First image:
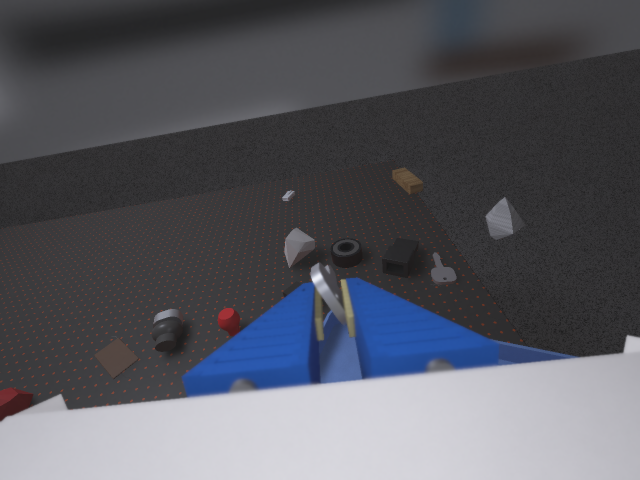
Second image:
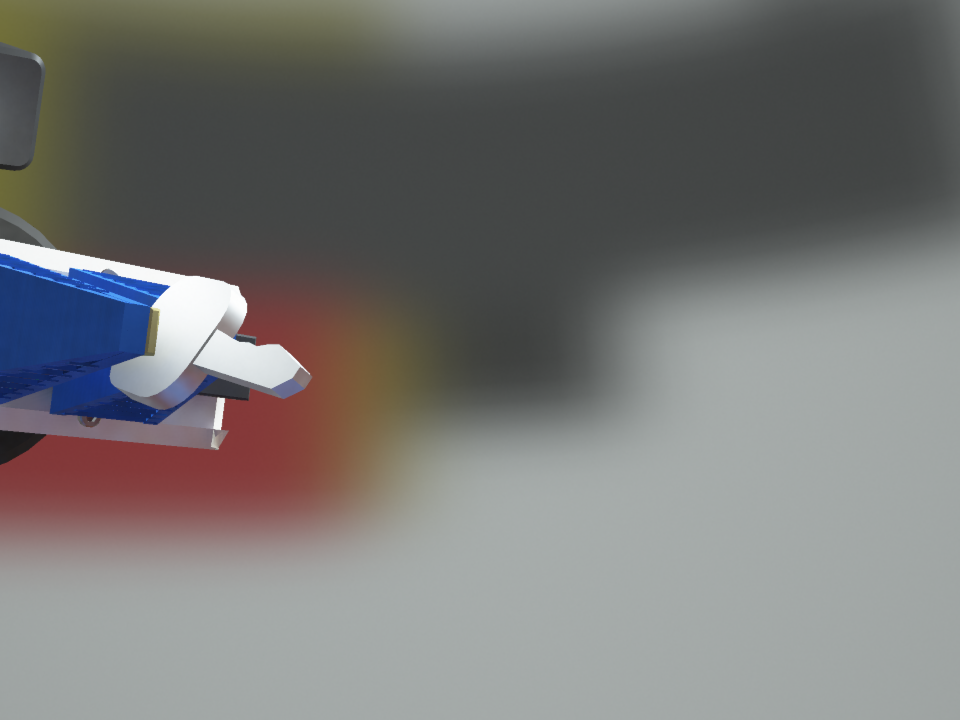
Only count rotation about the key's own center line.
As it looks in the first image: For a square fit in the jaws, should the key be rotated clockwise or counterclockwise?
clockwise
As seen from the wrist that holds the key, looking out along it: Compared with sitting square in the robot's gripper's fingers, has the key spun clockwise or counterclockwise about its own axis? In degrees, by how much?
27° counterclockwise
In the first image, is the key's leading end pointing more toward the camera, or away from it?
away
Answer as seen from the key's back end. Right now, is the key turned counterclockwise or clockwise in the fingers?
counterclockwise
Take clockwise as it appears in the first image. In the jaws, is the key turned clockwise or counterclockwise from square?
counterclockwise
